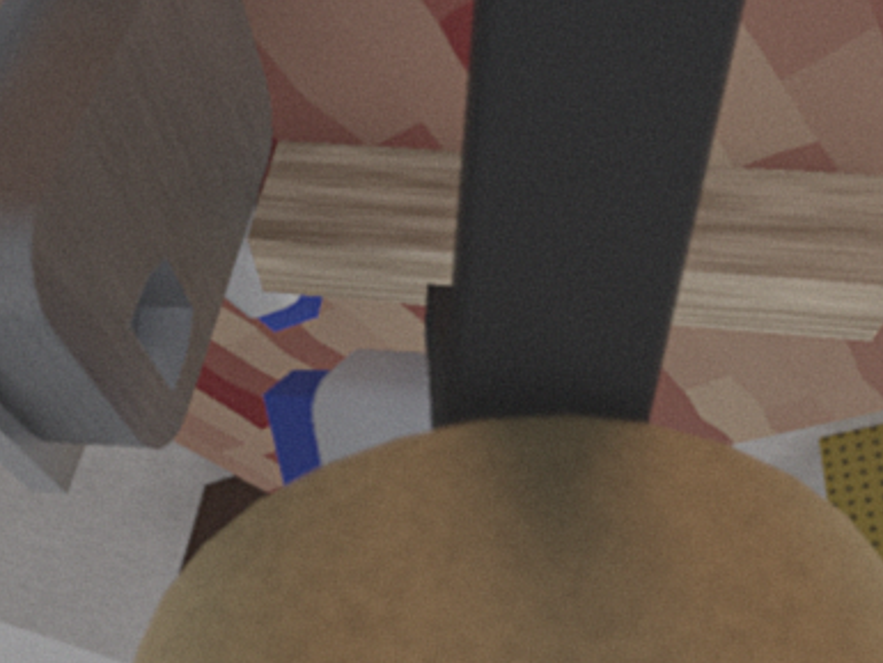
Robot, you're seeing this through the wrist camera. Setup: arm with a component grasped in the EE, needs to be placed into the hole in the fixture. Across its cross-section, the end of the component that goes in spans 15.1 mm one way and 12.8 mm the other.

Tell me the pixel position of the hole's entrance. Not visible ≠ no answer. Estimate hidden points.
(166, 321)

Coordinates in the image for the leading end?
(296, 421)

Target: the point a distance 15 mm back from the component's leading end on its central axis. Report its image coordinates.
(390, 430)

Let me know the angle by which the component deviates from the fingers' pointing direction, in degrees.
65.8°

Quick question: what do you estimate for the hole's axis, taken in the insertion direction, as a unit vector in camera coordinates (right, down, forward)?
[-0.98, -0.06, 0.18]

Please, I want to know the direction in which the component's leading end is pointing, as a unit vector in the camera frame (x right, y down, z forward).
[-0.91, -0.08, 0.41]

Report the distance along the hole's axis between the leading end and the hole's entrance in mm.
17.6 mm

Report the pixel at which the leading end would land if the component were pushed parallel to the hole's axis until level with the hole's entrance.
(181, 414)

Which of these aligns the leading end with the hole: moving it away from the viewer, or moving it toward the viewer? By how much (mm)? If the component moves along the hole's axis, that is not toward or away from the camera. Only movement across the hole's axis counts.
toward, 5.9 mm

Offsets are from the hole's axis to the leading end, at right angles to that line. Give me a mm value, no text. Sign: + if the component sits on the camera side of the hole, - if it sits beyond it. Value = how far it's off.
-5.9

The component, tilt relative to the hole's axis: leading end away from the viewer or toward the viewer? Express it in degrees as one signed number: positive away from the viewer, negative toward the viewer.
14.2

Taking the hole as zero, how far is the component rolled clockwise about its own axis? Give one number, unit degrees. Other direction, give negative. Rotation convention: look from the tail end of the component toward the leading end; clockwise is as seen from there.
29.7

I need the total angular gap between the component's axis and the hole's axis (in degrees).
14.2°

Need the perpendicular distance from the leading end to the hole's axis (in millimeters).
14.4 mm
